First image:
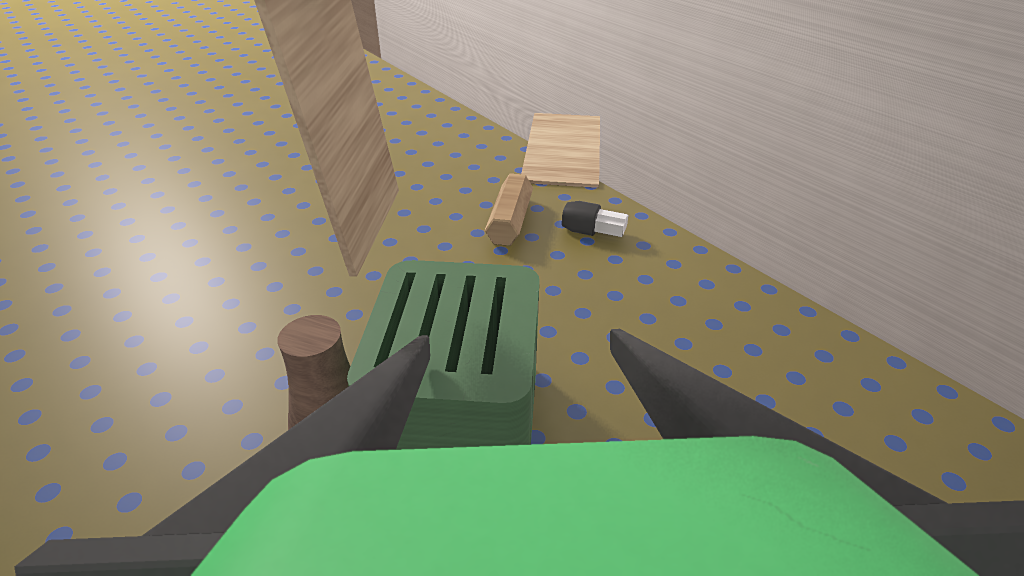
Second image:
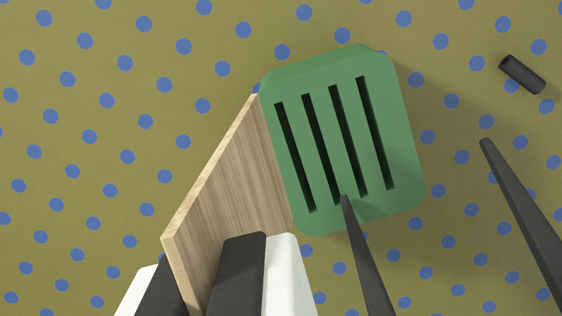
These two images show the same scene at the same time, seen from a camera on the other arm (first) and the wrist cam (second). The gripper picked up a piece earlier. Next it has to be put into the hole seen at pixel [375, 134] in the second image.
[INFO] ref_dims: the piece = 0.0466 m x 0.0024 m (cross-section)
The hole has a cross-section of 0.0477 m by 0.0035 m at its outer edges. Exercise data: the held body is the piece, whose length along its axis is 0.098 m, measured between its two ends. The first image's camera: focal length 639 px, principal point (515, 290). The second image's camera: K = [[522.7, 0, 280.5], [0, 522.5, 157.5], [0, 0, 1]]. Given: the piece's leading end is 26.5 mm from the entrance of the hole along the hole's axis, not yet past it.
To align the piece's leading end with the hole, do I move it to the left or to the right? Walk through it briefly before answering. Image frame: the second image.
Leading end at (273, 158), hole at (375, 134)
Gap along the axis ≈ 26.5 mm
Pushed straight in, it lands at (274, 139)
Its miss has a component of 101.4 px to the left
Scale that way ≈ 2.55 px/mm
Offset = 101.4 / 2.55 = 39.8 mm
Answer: Right
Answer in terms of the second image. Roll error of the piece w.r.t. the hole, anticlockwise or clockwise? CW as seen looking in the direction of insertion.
Clockwise
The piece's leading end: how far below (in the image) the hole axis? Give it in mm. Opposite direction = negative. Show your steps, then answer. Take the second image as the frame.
Leading end at (273, 158), hole at (375, 134)
Gap along the axis ≈ 26.5 mm
Pushed straight in, it lands at (274, 139)
Its miss has a component of 4.7 px toward the bottom of the picture
Scale that way ≈ 2.48 px/mm
Offset = 4.7 / 2.48 = 1.9 mm
Answer: 1.9
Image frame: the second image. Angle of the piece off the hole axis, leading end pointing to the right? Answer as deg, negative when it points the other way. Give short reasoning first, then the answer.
Leading end at (273, 158)
50 mm back along its center line: (252, 225)
If it were straight, that would be at (269, 213)
The difference has a component of 17.6 px to the left
At about 3.95 px/mm, that's 17.6 / 3.95 = 4.5 mm
Its back end leans asin(4.5 / 50) = 5° that way, so its leading end points to the right
Answer: 5
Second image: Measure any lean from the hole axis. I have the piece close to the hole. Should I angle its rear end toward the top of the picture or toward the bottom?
Top
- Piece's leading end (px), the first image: (376, 230)
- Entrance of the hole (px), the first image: (494, 321)
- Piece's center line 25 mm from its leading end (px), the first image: (355, 160)
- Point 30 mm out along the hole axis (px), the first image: (493, 245)
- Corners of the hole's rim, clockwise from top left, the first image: (496, 276), (506, 277), (492, 374), (480, 373)
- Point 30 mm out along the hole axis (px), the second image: (391, 155)
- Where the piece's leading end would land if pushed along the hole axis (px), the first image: (386, 295)
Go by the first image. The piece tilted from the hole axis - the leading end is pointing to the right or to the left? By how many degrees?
6° right
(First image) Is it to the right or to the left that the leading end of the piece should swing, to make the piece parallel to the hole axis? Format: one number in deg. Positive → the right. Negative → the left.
-6
